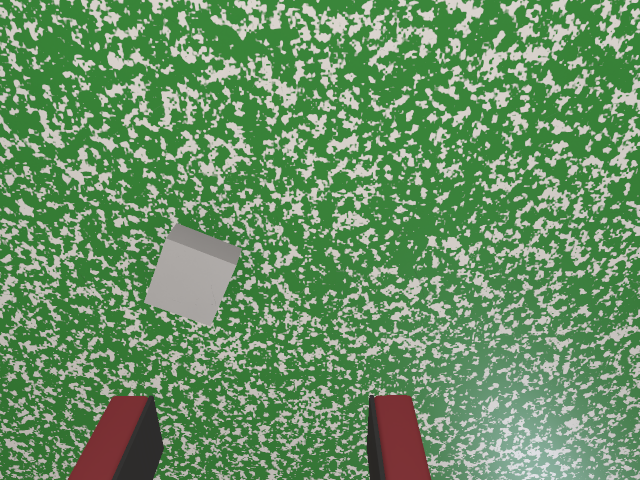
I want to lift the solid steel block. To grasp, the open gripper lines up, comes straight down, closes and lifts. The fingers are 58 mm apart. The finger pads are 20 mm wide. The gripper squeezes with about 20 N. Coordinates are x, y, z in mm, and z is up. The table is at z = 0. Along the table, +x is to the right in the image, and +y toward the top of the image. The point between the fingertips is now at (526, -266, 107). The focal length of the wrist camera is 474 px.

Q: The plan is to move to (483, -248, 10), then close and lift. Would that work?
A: No.

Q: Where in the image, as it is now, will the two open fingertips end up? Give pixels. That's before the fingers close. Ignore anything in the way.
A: (121, 223) and (252, 222)

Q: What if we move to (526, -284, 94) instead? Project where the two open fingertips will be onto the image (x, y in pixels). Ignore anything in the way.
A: (179, 431) and (361, 431)

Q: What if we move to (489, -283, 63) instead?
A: (102, 365) and (256, 365)

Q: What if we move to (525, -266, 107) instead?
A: (152, 422) and (361, 421)
